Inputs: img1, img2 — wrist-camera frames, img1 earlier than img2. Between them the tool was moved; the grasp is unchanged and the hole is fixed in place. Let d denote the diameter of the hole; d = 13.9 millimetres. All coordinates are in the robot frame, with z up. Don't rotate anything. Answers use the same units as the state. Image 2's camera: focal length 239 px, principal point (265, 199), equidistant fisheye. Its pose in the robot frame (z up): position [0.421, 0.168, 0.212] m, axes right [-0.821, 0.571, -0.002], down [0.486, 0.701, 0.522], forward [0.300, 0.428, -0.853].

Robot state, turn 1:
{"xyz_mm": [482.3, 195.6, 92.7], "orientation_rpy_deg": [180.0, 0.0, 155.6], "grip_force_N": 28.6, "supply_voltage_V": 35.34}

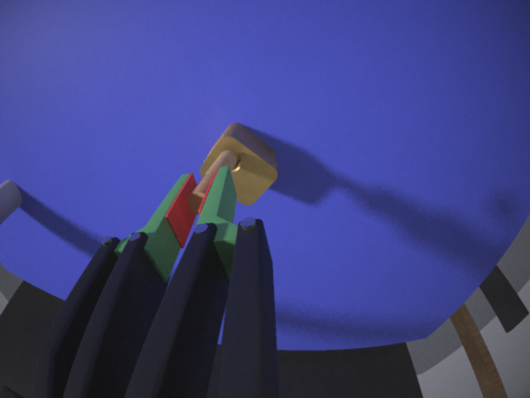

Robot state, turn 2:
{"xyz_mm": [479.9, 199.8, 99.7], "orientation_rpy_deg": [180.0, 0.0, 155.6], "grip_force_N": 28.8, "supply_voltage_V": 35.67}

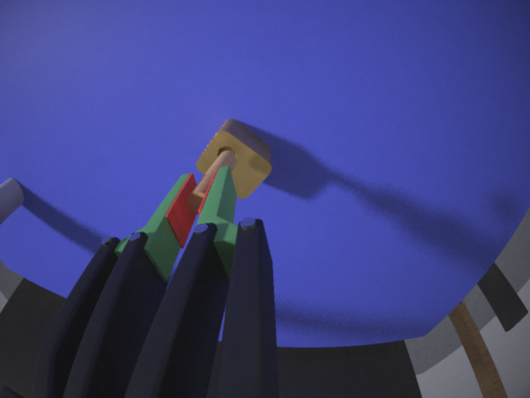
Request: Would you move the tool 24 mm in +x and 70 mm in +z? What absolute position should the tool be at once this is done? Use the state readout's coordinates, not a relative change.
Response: [503.9, 199.8, 169.7]

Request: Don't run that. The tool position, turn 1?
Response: [482.3, 195.6, 92.7]
